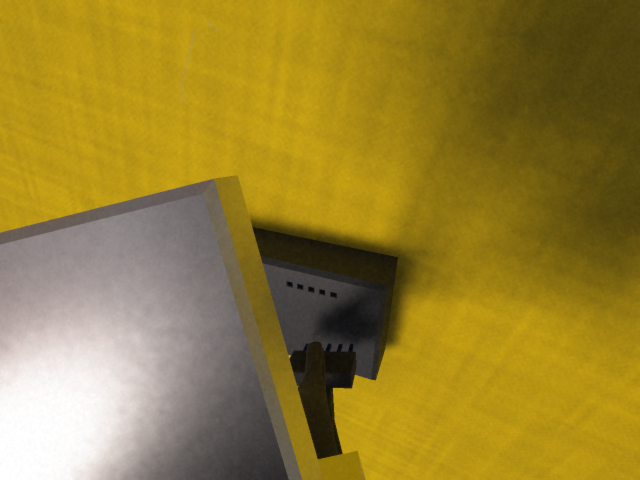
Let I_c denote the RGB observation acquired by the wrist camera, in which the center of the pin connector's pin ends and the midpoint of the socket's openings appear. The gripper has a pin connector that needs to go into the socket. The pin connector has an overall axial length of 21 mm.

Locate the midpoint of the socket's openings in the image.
(311, 289)
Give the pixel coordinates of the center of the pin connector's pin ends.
(329, 345)
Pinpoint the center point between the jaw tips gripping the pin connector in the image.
(319, 363)
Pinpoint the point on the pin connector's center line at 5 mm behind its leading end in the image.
(327, 352)
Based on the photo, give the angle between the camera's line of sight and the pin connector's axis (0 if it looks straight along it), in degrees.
27
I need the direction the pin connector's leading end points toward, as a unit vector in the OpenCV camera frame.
[0.19, -0.19, 0.96]
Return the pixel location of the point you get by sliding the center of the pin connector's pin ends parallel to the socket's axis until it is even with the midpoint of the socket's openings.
(331, 341)
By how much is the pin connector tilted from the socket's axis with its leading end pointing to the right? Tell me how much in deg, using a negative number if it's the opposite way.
0
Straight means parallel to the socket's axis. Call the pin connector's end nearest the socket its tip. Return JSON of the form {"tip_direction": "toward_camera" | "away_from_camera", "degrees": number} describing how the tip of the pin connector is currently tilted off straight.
{"tip_direction": "away_from_camera", "degrees": 23}
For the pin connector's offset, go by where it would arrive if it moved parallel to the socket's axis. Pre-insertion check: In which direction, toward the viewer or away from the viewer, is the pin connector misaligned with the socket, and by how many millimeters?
Away from the viewer, 16 mm
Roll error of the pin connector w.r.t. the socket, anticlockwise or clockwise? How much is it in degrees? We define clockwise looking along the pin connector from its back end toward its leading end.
11° anticlockwise
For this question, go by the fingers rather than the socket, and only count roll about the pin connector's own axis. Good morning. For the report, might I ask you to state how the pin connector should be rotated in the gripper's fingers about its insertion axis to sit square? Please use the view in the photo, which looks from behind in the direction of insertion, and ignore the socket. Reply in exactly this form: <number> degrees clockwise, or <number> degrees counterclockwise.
10 degrees counterclockwise
